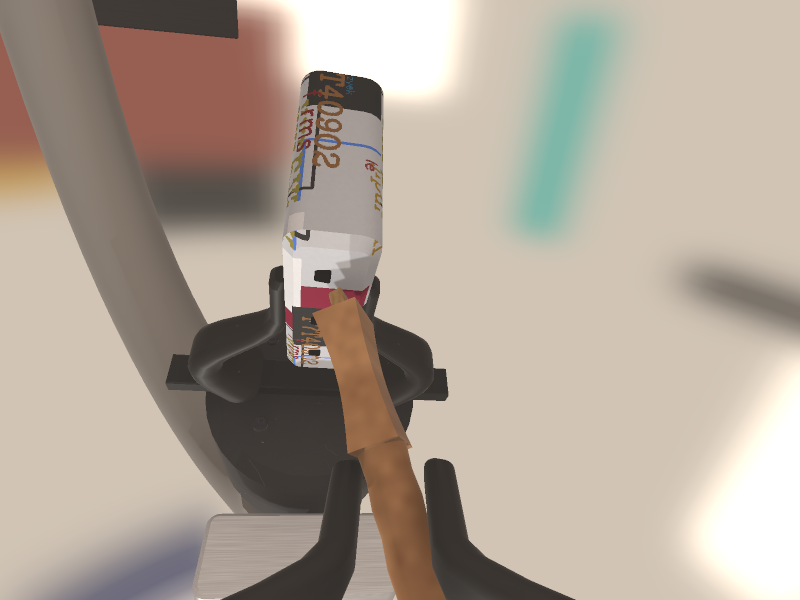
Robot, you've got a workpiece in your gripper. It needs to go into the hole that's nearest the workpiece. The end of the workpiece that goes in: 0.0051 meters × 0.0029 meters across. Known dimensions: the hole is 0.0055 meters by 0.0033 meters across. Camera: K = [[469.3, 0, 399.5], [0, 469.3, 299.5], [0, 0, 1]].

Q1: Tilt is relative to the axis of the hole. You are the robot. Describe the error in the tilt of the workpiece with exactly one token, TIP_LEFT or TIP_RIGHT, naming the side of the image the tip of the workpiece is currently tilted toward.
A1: TIP_LEFT

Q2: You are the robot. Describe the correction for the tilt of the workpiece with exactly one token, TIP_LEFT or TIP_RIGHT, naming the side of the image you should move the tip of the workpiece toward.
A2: TIP_RIGHT

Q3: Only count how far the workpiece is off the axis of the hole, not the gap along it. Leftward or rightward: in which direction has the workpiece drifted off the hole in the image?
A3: Rightward

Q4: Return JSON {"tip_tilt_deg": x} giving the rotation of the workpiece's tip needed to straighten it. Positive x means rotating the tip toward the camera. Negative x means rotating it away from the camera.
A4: {"tip_tilt_deg": 6}

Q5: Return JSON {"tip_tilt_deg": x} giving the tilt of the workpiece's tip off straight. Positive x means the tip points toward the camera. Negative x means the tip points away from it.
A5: {"tip_tilt_deg": -6}

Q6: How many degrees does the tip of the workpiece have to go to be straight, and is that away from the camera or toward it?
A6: 6°, toward the camera

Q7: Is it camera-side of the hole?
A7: No.

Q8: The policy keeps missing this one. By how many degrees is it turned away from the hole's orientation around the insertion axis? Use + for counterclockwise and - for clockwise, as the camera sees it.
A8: 23°

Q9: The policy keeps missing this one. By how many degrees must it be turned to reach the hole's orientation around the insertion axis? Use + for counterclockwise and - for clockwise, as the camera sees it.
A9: -23°
